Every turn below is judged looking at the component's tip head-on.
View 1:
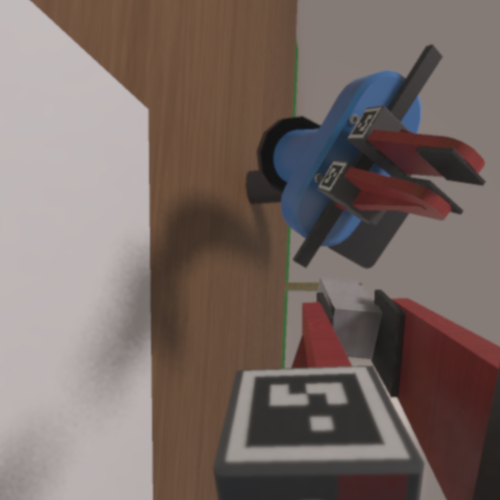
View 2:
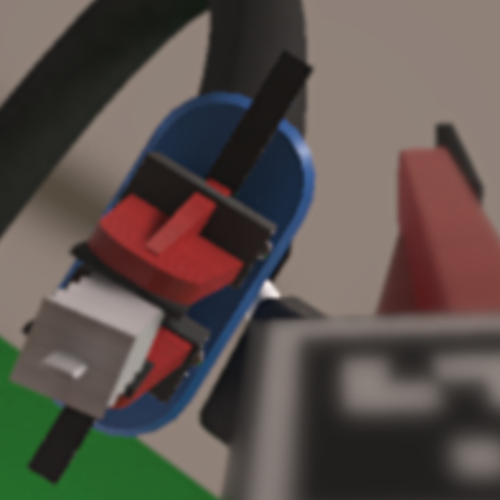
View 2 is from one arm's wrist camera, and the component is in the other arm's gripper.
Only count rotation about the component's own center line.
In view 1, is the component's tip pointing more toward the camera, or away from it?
away
